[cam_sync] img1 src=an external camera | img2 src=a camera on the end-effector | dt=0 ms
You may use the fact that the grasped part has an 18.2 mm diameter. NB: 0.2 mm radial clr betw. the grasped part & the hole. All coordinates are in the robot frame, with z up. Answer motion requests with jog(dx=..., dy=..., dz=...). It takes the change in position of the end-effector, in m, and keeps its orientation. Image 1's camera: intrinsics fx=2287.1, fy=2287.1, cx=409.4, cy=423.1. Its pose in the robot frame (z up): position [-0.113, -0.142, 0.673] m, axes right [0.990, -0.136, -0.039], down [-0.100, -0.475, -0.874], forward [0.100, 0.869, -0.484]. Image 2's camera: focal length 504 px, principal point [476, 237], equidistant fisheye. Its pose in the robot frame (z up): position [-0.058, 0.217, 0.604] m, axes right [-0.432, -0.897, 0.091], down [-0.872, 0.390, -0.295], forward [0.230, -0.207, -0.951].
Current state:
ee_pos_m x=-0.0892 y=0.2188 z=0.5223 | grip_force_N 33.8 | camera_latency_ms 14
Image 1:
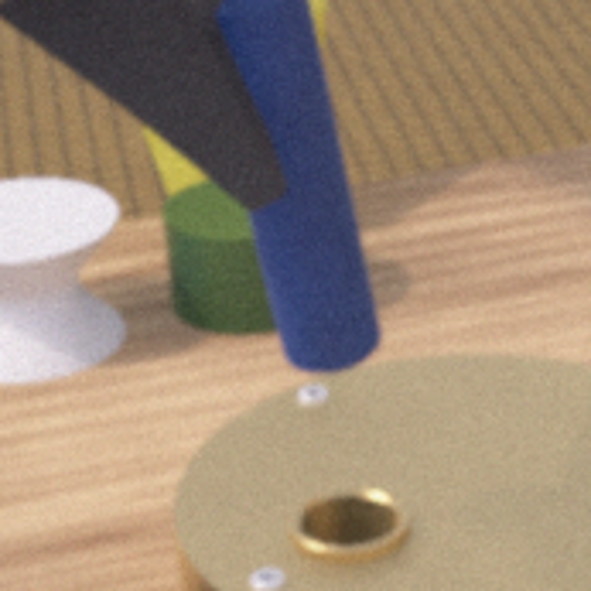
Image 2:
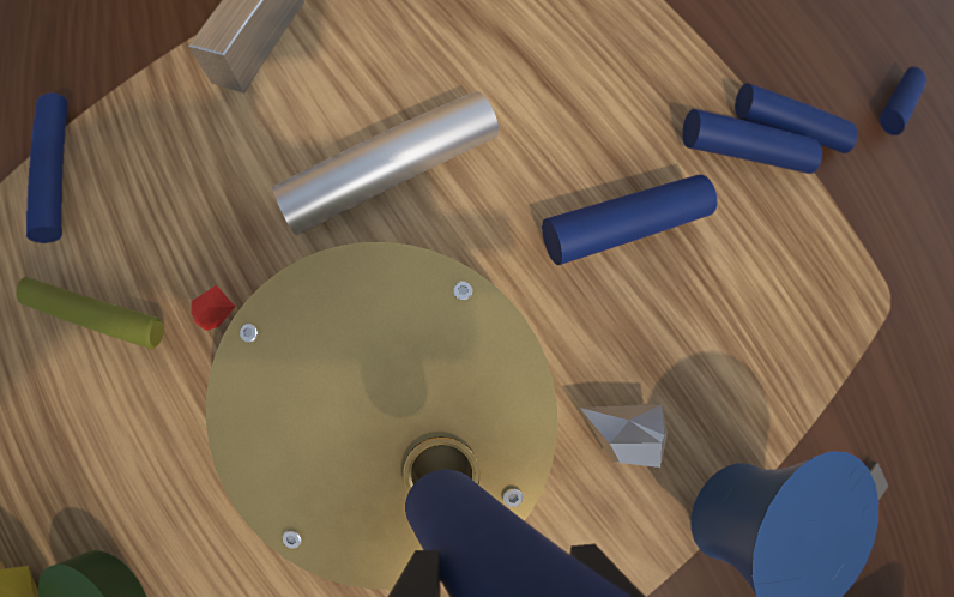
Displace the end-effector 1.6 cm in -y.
jog(dx=0.0000, dy=-0.0160, dz=0.0000)
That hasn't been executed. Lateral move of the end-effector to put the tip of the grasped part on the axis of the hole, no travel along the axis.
jog(dx=0.0011, dy=-0.0009, dz=0.0000)
